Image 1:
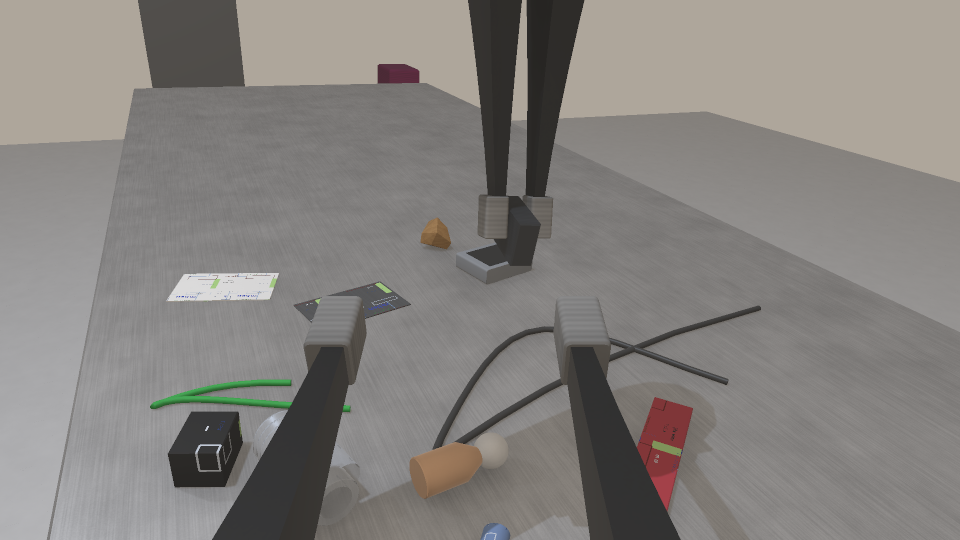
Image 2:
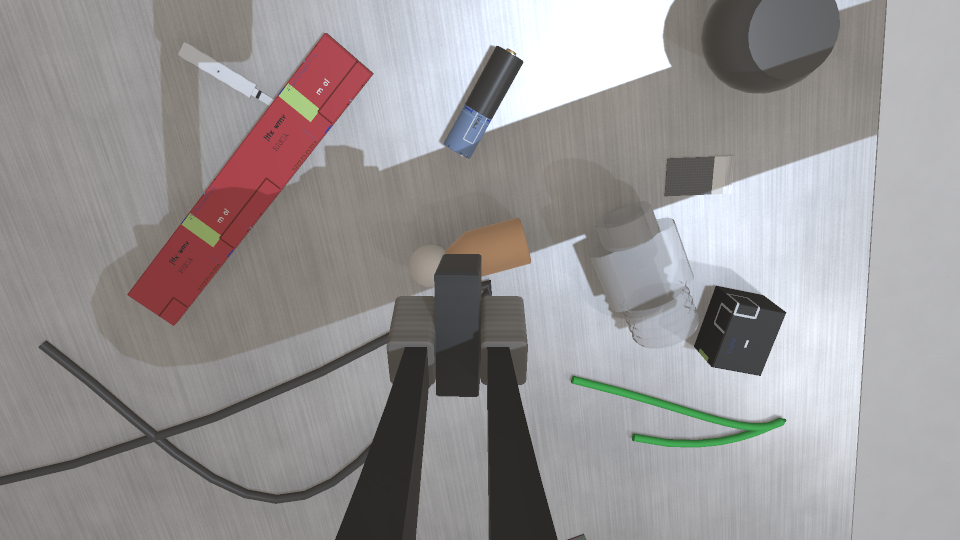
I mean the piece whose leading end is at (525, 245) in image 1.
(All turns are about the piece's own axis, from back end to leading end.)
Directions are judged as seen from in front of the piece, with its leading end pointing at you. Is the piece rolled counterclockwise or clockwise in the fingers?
Clockwise

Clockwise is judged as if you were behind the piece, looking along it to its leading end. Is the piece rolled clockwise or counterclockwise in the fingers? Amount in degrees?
2° counterclockwise

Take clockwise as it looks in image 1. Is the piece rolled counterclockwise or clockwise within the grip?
Clockwise
